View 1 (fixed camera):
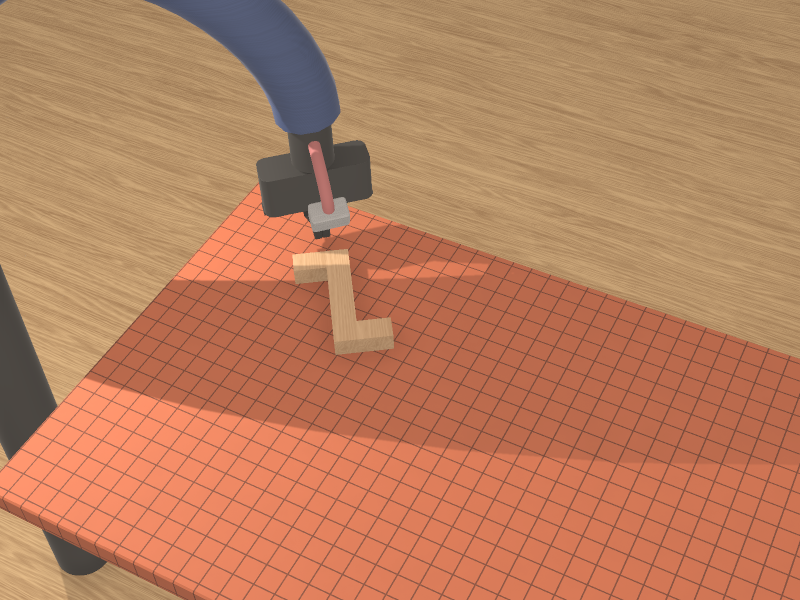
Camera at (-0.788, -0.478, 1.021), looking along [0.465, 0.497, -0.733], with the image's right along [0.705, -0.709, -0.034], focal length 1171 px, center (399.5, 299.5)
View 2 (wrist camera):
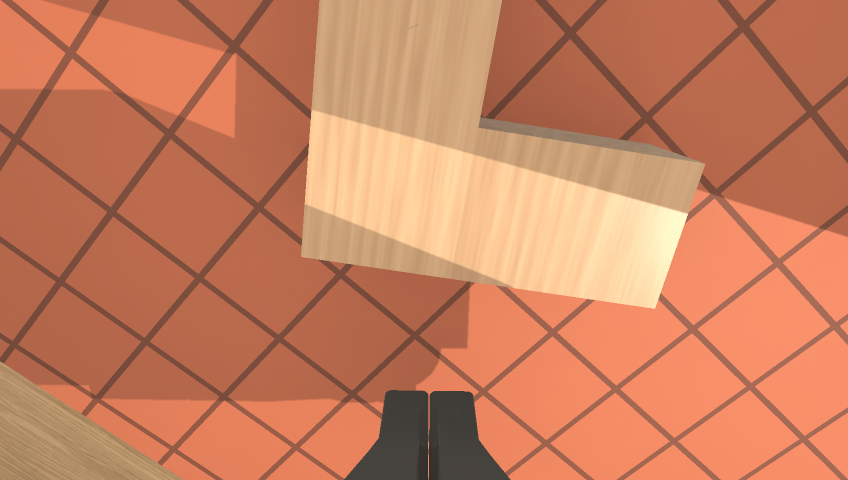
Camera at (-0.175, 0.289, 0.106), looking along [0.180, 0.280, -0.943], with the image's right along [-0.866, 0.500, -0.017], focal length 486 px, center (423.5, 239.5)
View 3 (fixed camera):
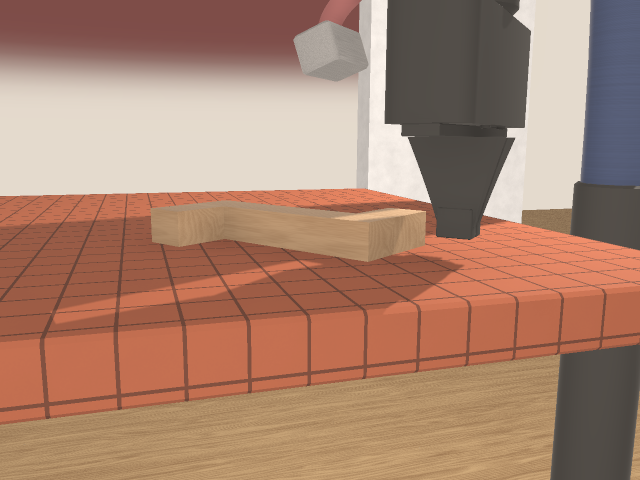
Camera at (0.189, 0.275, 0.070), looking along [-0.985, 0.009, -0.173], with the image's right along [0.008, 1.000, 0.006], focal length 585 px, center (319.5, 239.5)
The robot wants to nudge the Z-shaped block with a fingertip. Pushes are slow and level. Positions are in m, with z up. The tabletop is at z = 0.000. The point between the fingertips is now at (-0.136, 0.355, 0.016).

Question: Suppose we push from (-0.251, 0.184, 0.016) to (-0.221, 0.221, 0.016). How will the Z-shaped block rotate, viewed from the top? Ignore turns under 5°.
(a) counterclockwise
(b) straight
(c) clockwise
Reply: b
